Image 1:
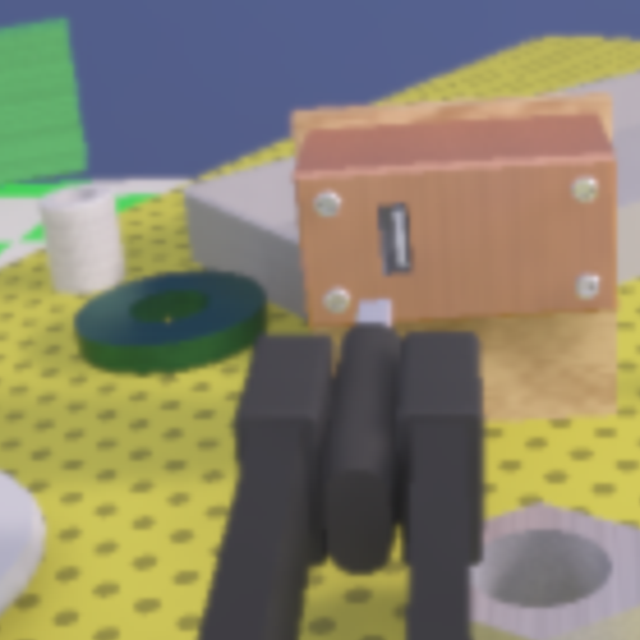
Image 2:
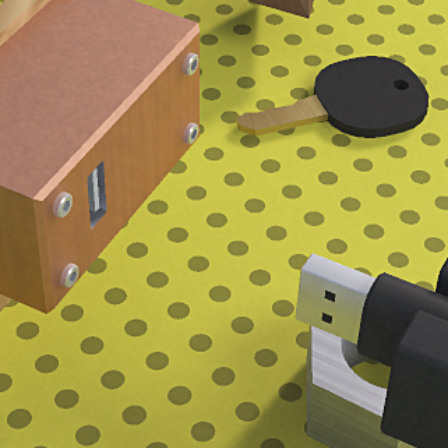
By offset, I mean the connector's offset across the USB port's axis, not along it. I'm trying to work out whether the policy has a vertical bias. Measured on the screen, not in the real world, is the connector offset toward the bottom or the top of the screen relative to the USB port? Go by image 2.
Bottom
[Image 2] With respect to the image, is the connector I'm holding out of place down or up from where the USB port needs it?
down
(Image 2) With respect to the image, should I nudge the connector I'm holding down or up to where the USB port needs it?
up
